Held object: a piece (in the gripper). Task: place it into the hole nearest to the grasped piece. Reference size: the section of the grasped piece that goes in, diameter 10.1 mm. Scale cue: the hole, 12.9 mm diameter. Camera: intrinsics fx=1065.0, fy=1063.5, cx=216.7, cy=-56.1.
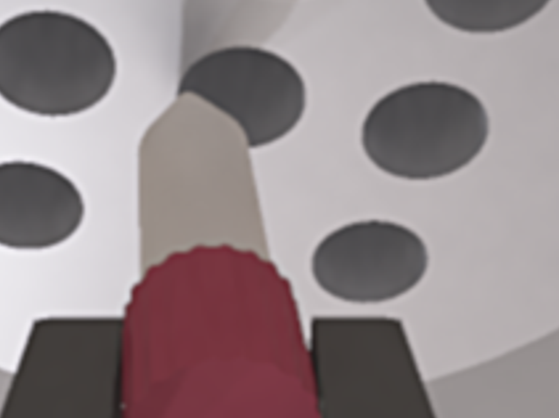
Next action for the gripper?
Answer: Swing the piece's back end 4° to the left and 9° further from the camera, pivoting on its tip. Move the piece 5 mm to the right. Then push it straight in.
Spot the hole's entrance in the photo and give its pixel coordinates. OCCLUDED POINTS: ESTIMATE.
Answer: [241, 99]
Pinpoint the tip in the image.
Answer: [187, 103]
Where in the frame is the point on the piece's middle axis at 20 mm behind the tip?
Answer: [201, 228]
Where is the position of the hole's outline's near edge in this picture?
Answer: [242, 46]
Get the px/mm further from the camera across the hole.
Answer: 8.0
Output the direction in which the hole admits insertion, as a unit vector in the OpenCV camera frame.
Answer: [0.00, -0.51, 0.86]
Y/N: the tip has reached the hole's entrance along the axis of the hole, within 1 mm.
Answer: Yes
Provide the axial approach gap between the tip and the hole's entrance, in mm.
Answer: 0 mm
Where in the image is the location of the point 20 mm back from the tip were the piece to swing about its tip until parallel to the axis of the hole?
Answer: [182, 258]
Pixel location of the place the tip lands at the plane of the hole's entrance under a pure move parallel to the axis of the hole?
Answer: [187, 101]
